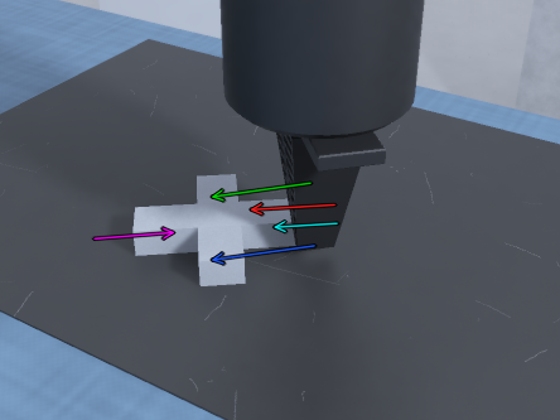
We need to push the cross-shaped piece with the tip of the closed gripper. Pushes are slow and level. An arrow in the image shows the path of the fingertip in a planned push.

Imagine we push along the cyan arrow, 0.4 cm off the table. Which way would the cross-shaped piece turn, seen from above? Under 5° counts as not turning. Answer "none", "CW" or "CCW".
none
